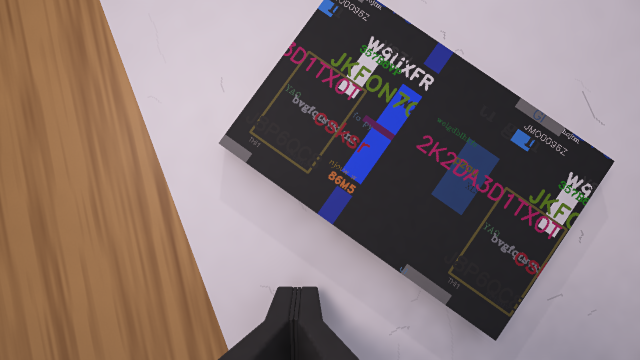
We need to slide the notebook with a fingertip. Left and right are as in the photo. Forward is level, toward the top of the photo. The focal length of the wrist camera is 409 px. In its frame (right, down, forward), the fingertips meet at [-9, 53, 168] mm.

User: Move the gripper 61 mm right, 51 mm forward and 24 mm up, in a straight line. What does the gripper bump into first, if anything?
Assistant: Nothing
